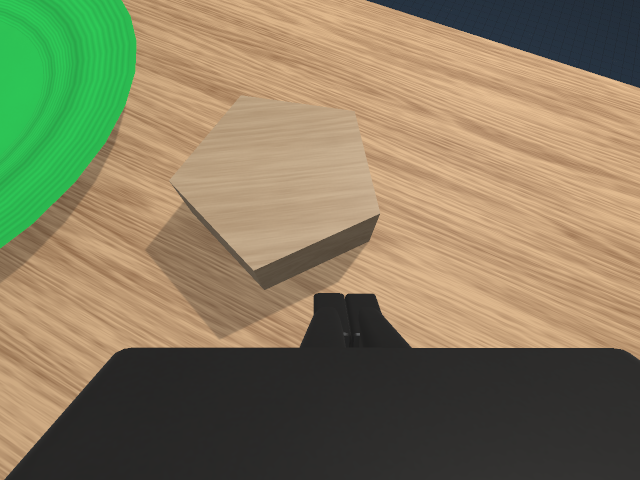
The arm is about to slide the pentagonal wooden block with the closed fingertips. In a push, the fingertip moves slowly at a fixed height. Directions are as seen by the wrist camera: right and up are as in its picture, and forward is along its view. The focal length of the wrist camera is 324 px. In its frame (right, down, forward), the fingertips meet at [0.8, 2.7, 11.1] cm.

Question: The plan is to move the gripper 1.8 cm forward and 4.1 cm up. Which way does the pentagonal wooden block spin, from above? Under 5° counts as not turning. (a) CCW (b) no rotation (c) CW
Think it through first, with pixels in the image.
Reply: The push goes from [343, 318] to [339, 204].
In the image, it goes mostly up.
The center of mass is at [283, 186]. Projected to the push's height, it's at [281, 177].
The push's line passes right of the center of mass.
Pushing up, right of the center of mass, turns it counterclockwise.
Answer: a

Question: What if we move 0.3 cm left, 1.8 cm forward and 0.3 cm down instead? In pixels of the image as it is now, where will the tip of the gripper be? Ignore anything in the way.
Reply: [332, 314]

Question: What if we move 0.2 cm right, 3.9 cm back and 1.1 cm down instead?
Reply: [366, 409]

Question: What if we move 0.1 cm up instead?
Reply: [343, 315]

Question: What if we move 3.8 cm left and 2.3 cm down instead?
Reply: [232, 386]

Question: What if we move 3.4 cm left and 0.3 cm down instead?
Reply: [244, 326]
